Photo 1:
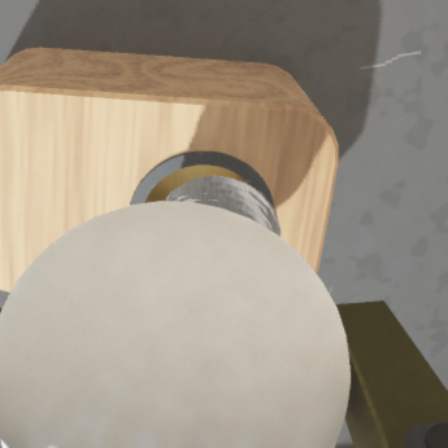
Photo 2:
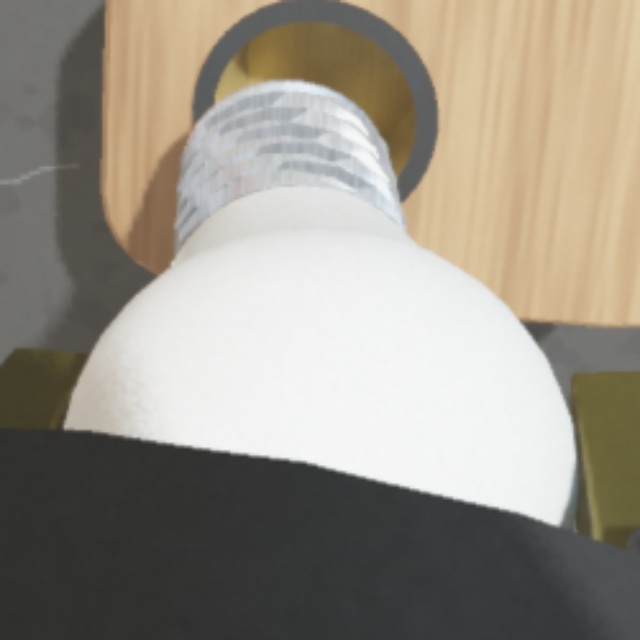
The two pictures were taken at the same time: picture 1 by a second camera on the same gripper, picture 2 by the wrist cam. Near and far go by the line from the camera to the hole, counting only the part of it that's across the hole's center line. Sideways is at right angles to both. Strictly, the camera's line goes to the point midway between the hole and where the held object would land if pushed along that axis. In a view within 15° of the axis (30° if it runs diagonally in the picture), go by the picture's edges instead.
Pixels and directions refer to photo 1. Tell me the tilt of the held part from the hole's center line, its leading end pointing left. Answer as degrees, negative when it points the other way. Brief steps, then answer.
Leading end at (217, 234)
50 mm back along its center line: (174, 359)
If it were straight, that would be at (243, 405)
The difference has a component of 61.2 px left
At about 7.65 px/mm, that's 61.2 / 7.65 = 8.0 mm
Its tail end leans asin(8.0 / 50) = 9° that way, so its leading end points right
So: -9
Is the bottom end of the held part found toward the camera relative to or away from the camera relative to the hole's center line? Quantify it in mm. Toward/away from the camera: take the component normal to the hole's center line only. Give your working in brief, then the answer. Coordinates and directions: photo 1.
Photo 1: leading end at (217, 234), hole at (202, 220)
Photo 2: leading end at (284, 169), hole at (314, 120)
Let g be the gap along the axis, d the offset away from photo 1's camera, and s the offset to the right in photo 1
s ≈ 2.7 mm
In photo 1 it looks 3.2 mm out along the axis: 0.46 g + 0.89 d - 0.02 s = 3.2
In photo 2 it looks 6.9 mm out along the axis: 0.35 g - 0.83 d + 0.44 s = 6.9
Solving: g = 11.2 mm, d = -2.1 mm
So: 2.1 mm toward
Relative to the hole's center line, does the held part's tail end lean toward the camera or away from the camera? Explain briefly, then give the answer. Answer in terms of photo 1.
Leading end at (217, 234)
50 mm back along its center line: (174, 359)
If it were straight, that would be at (243, 405)
The difference has a component of 47.5 px toward the camera
At about 5.5 px/mm, that's 47.5 / 5.5 = 8.6 mm
Its tail end leans asin(8.6 / 50) = 10° that way, so its leading end points away from the camera
So: Toward
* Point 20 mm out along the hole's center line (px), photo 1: (207, 267)
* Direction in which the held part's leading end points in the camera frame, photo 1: [0.20, -0.10, 0.97]
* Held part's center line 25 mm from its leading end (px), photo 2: (296, 287)
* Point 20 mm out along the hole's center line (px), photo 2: (293, 176)
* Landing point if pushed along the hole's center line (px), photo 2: (296, 138)
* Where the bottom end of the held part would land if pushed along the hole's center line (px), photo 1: (213, 210)
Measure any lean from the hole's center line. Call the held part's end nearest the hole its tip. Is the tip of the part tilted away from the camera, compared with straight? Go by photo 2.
No
